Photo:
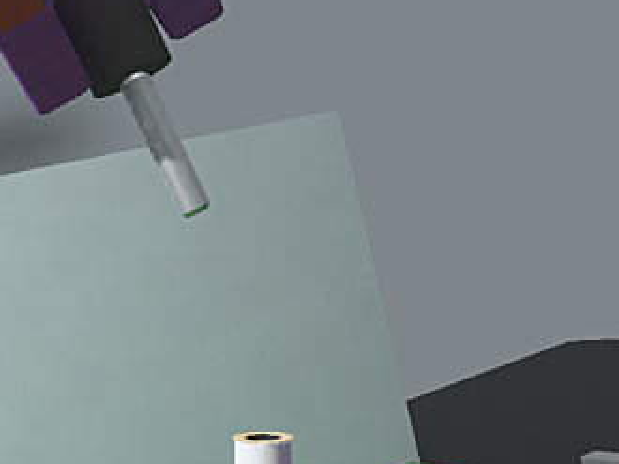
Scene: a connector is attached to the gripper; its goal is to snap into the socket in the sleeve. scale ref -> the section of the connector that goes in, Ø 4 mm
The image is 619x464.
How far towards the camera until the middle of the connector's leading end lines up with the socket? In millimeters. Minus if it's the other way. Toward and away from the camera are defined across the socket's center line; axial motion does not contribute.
1.3

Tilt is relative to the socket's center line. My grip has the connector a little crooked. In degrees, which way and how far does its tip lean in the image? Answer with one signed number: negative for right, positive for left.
-24.6°

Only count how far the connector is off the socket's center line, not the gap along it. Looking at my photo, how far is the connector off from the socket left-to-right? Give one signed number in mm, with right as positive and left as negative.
-7.8 mm

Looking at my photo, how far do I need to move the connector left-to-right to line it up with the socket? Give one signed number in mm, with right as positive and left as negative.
+7.8 mm

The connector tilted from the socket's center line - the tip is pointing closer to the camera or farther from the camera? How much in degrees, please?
3.0 deg farther
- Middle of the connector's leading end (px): [197, 213]
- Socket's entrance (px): [263, 437]
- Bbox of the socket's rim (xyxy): [245, 434, 281, 441]
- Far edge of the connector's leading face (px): [197, 213]
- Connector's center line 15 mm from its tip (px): [143, 100]
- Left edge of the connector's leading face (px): [187, 218]
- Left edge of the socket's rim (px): [244, 437]
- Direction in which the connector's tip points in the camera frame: [0.43, 0.88, 0.19]
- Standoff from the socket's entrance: 28.7 mm
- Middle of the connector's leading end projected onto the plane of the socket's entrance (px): [203, 436]
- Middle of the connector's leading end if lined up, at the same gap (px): [259, 211]
